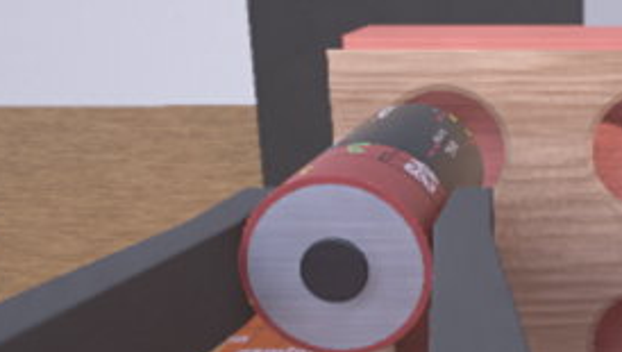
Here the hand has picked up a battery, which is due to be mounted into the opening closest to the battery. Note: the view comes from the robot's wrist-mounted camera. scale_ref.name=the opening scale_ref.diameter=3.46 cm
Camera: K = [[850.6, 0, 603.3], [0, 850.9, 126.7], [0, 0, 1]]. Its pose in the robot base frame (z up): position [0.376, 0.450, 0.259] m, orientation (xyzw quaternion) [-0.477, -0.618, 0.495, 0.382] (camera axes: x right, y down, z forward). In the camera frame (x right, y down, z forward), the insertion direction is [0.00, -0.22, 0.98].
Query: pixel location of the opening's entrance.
(442, 152)
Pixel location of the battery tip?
(415, 170)
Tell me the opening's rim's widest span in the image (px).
126 px
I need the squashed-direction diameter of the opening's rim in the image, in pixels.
119 px
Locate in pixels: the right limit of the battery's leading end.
(484, 170)
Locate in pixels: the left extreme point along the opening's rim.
(380, 152)
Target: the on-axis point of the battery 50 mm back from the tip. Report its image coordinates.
(354, 245)
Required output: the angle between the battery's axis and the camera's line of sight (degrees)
20°
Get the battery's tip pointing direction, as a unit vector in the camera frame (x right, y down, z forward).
[0.00, -0.22, 0.98]
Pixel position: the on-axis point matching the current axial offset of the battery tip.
(417, 186)
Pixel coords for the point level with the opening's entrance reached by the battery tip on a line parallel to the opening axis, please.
(441, 138)
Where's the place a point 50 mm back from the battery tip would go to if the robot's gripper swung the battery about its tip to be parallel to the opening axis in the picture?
(355, 244)
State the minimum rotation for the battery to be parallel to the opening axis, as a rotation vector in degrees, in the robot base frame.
[0, 0, 0]
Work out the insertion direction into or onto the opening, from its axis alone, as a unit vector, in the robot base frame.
[-0.97, -0.25, 0.00]
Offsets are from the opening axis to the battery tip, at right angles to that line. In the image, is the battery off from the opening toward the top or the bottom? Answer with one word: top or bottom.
top
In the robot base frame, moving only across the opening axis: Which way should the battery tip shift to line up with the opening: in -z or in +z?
-z
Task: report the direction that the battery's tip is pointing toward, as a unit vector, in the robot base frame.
[-0.97, -0.25, 0.00]
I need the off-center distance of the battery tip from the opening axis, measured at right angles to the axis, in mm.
3.9 mm
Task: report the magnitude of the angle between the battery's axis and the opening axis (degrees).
0°
